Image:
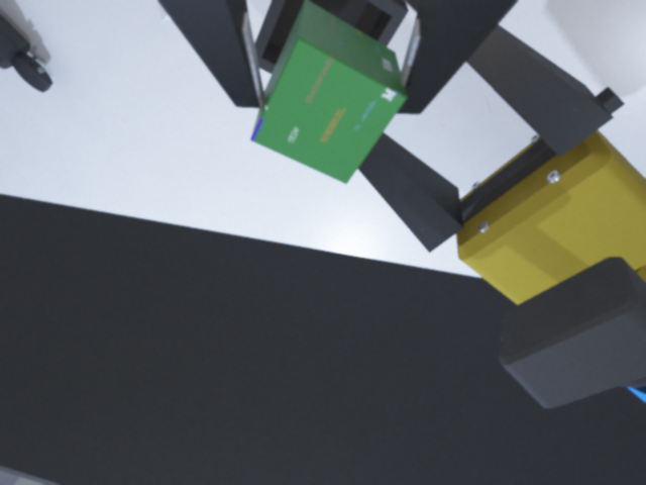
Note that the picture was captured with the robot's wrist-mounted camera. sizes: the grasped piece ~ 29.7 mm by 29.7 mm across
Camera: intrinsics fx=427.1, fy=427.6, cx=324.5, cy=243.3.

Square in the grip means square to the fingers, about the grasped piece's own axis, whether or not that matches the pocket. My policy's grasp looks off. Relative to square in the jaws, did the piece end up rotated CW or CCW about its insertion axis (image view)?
CW
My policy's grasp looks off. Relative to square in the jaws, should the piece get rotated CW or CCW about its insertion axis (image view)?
CCW
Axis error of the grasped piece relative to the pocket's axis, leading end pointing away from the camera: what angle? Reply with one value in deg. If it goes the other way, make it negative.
0
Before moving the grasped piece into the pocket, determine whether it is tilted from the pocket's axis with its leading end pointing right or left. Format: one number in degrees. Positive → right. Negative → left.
0
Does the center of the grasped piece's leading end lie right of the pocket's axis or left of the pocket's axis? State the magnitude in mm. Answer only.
right, 1.6 mm
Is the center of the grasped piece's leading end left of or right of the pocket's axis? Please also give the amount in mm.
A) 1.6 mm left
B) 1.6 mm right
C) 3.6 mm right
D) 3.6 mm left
B
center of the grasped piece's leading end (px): x=327, y=71
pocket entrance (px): x=324, y=37
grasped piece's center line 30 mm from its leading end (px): x=325, y=118
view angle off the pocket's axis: 18°
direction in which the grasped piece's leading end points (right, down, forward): [0.02, -0.69, 0.72]
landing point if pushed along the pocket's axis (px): x=329, y=40
